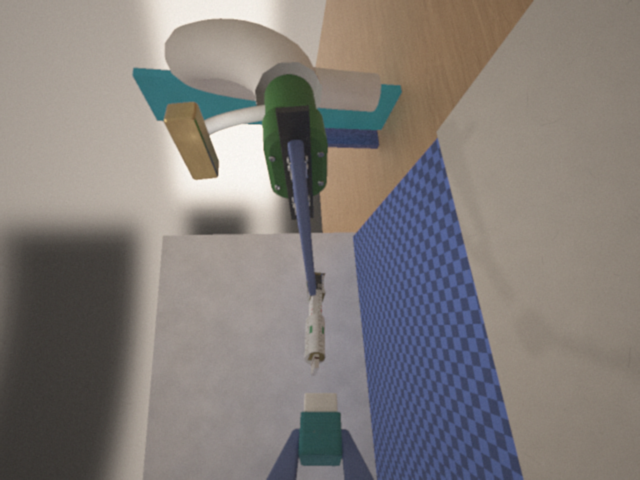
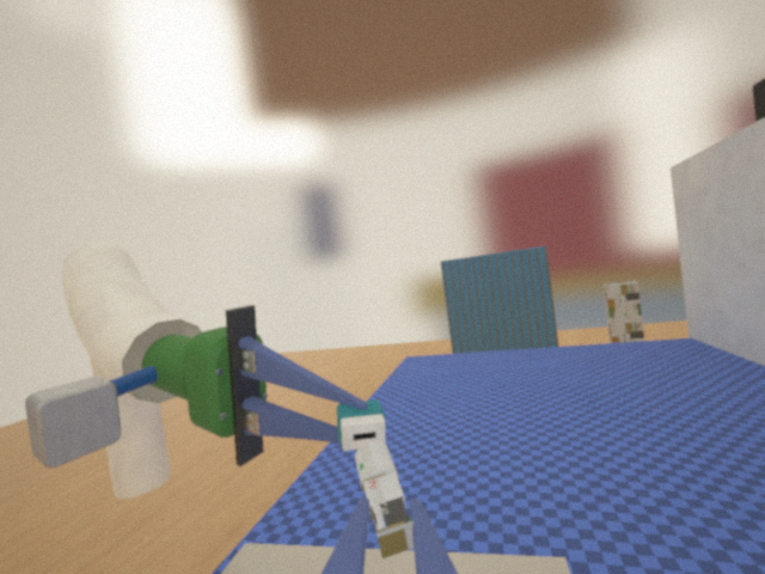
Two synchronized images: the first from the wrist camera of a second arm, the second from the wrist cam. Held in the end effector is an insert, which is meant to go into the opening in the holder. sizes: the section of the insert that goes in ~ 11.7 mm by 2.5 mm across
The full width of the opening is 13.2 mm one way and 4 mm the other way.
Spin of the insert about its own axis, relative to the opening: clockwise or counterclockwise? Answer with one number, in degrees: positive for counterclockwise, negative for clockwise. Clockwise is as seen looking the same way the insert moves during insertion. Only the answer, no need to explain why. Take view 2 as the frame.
+10

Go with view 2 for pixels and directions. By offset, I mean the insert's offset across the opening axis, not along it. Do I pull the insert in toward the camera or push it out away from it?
Push it out away from the camera, 3 mm.

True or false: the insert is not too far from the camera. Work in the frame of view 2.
True

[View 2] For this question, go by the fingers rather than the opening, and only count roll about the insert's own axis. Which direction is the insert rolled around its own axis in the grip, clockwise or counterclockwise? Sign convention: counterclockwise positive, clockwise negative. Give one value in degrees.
+11
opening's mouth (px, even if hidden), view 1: [320, 400]
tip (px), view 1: [314, 372]
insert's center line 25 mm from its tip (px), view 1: [315, 329]
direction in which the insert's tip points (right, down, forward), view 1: [0.00, 0.71, -0.70]
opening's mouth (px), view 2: [364, 436]
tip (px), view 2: [369, 444]
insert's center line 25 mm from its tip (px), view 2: [377, 474]
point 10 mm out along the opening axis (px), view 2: [367, 445]
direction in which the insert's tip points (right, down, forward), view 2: [-0.20, -0.13, 0.97]
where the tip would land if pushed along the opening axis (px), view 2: [364, 430]
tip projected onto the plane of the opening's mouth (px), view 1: [314, 401]
